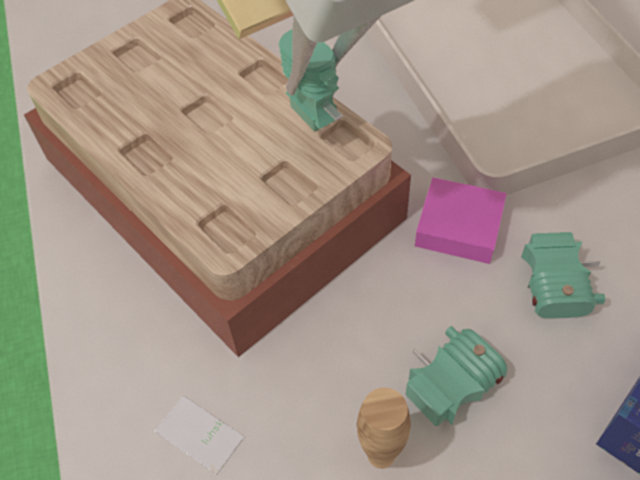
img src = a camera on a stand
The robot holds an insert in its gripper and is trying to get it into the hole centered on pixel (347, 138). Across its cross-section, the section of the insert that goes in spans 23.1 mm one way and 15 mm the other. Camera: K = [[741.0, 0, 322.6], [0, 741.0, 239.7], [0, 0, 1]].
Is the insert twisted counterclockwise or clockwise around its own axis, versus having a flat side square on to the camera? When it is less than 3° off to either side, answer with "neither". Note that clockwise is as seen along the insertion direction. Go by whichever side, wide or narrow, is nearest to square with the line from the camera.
counterclockwise
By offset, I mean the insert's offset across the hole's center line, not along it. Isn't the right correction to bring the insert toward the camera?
Yes
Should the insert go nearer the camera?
Yes
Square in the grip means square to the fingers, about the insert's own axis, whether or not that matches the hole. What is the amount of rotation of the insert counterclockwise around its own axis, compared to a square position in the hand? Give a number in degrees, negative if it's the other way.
3
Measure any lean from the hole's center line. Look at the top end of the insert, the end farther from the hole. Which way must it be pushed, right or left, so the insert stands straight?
Right
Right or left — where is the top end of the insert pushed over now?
It is pushed over to the left.
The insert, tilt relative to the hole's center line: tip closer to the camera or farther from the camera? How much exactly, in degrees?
farther, 2°
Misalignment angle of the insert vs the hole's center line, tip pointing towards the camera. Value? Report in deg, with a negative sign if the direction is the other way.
-2
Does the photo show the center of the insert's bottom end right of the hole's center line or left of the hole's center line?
left
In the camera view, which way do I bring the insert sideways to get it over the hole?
To the right
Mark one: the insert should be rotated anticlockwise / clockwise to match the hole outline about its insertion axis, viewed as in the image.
anticlockwise
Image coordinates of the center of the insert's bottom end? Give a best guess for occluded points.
(314, 113)
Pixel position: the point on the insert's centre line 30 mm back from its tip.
(309, 71)
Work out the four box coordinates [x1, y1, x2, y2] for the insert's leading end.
[291, 95, 337, 132]
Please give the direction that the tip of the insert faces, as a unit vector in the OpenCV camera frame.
[0.07, 0.54, 0.84]
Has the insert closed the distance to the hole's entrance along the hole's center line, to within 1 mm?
no
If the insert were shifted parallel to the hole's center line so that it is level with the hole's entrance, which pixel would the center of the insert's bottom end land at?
(315, 131)
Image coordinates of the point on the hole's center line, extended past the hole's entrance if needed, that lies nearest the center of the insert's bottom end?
(347, 120)
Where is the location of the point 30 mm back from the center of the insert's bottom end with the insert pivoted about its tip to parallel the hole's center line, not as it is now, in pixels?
(311, 69)
